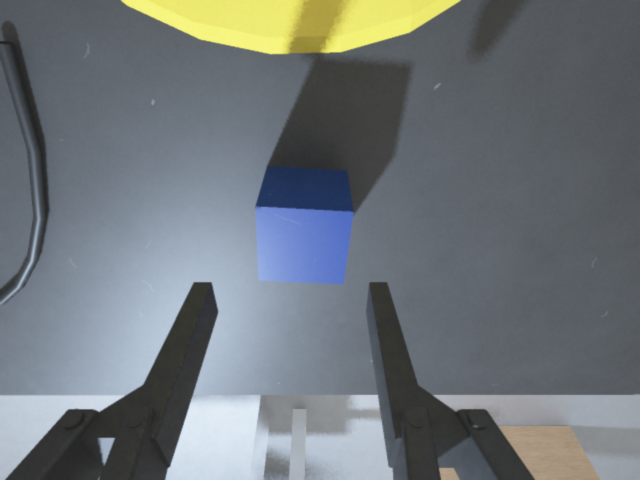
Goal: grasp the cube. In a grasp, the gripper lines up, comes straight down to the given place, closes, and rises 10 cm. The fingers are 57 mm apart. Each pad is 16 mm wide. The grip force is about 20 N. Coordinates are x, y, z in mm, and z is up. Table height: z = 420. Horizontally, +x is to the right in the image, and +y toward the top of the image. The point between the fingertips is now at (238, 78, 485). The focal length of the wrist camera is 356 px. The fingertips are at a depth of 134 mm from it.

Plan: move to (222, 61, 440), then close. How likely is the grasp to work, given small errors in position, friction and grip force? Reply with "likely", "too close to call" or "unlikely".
unlikely
